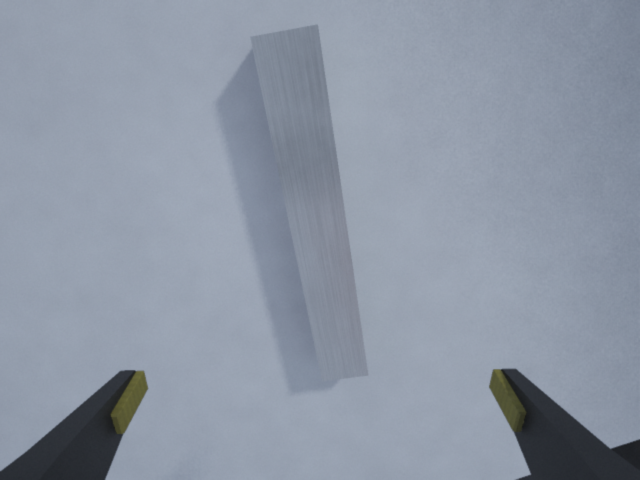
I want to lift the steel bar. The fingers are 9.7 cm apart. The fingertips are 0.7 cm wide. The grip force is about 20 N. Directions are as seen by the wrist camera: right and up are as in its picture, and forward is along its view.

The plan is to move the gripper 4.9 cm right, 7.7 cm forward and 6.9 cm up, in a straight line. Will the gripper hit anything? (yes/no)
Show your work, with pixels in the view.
Path of the gripper's tip: [318, 378] to [420, 178]
Height above the table: 12.9 cm to 3.1 cm
Nothing is in the way.
Answer: no

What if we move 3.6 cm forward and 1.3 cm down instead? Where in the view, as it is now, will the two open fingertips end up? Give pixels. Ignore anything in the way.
[190, 377] and [447, 376]

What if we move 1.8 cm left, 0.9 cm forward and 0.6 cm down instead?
[101, 388] and [418, 387]

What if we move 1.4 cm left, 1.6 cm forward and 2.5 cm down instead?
[125, 437] and [425, 436]

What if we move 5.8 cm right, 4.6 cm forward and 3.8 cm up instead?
[341, 242] and [583, 241]

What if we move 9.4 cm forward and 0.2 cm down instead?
[227, 319] and [411, 318]

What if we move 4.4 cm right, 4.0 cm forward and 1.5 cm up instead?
[308, 302] and [559, 301]

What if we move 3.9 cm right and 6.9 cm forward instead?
[299, 324] and [509, 324]

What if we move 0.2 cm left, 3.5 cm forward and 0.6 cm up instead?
[184, 329] and [443, 328]
